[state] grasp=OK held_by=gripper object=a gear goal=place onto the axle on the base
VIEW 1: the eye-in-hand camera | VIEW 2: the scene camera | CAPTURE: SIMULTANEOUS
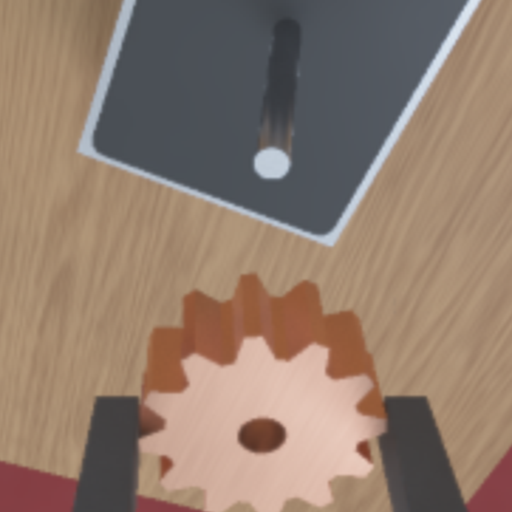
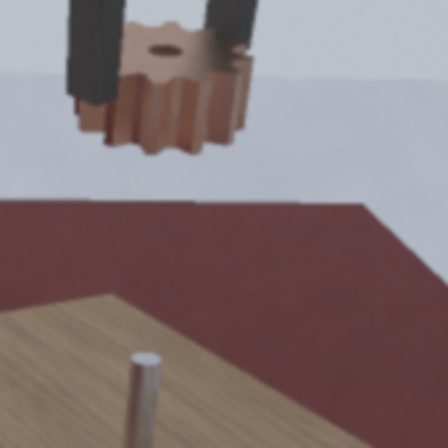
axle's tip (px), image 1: [271, 163]
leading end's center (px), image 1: [257, 369]
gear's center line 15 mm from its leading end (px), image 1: [261, 426]
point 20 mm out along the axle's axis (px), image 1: [265, 217]
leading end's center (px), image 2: [158, 120]
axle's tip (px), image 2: [146, 358]
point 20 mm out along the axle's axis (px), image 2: [153, 285]
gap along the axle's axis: 61.8 mm
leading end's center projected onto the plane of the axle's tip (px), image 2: [134, 357]
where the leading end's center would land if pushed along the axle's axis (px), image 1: [278, 174]
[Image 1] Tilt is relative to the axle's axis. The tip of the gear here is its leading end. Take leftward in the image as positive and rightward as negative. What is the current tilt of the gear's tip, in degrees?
7°
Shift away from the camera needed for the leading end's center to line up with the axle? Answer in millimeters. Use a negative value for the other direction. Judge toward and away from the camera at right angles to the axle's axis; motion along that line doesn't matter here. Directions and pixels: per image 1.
-2.4
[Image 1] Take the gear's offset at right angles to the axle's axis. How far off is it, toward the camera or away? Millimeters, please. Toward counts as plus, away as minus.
-2.4 mm
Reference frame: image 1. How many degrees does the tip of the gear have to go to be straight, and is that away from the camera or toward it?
6°, toward the camera
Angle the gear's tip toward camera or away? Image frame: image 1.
toward
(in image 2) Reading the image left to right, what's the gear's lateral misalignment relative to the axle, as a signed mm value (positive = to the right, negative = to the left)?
-2.9 mm
